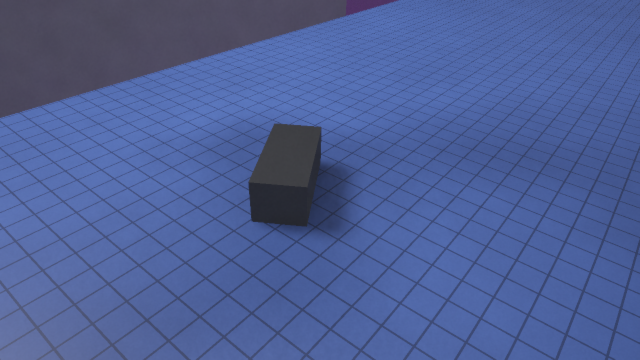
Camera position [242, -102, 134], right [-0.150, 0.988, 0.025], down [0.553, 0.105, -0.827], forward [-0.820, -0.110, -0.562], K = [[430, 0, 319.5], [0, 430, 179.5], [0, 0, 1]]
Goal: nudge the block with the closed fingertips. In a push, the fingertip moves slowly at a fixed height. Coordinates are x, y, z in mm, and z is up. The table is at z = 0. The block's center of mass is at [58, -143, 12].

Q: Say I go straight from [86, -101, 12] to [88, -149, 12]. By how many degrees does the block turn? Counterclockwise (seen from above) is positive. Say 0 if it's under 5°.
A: -40
